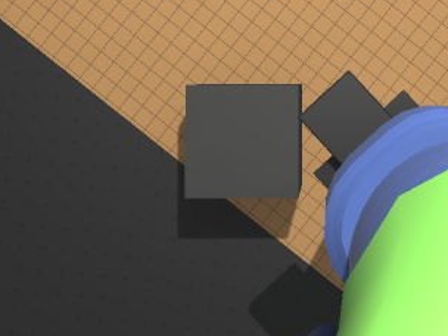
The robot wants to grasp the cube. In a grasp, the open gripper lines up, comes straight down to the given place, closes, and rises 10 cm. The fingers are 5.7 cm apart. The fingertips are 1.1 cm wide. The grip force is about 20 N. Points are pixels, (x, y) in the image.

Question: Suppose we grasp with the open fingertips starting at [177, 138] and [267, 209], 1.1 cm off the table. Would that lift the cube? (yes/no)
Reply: no
